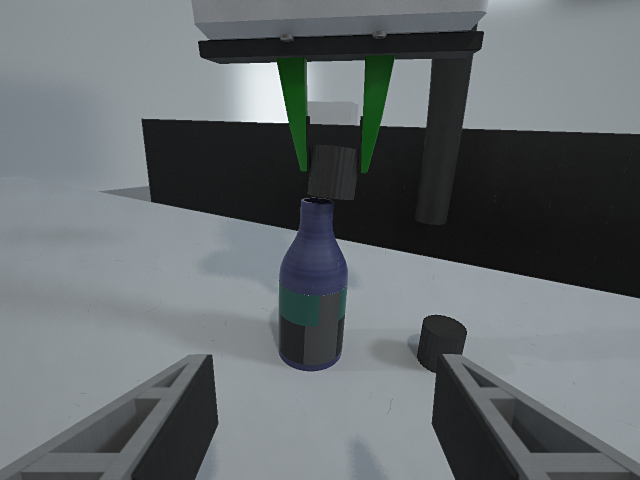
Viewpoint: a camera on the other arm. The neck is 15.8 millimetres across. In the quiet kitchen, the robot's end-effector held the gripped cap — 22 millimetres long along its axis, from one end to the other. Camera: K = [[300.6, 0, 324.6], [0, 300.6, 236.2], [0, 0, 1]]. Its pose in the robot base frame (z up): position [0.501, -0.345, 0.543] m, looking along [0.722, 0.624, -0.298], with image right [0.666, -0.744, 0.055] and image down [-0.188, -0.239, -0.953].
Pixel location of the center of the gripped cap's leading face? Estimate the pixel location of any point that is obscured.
(330, 196)

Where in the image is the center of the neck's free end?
(317, 200)

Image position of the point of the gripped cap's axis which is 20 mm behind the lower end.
(335, 153)

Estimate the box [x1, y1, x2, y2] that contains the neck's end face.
[300, 197, 333, 203]

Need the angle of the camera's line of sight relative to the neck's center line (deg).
79°

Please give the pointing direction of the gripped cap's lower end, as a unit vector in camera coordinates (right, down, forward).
[-0.12, 0.97, 0.21]

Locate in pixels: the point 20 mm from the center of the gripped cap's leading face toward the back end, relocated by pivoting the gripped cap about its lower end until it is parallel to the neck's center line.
(333, 152)

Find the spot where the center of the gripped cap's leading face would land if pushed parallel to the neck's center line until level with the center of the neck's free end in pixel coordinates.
(330, 201)

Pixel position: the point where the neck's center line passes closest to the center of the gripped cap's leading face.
(317, 195)

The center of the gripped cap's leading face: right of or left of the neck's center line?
Right

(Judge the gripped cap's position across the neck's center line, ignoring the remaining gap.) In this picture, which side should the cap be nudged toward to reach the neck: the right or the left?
It should be nudged toward the left.

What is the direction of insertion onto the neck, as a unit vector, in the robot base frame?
[0.00, 0.00, -1.00]

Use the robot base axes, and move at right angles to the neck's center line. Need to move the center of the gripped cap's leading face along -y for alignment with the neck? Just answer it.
No

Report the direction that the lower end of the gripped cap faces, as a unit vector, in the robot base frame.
[-0.11, -0.01, -0.99]

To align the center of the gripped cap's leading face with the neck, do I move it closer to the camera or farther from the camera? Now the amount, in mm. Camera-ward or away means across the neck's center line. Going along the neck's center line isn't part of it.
Hard to tell from this view: somewhere between 8.0 mm closer and 3.0 mm farther. I'd look again from closer, or from another side.

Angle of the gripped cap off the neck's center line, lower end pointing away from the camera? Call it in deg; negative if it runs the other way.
-5

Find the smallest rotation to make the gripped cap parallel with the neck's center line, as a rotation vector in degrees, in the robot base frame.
[1, -6, 0]
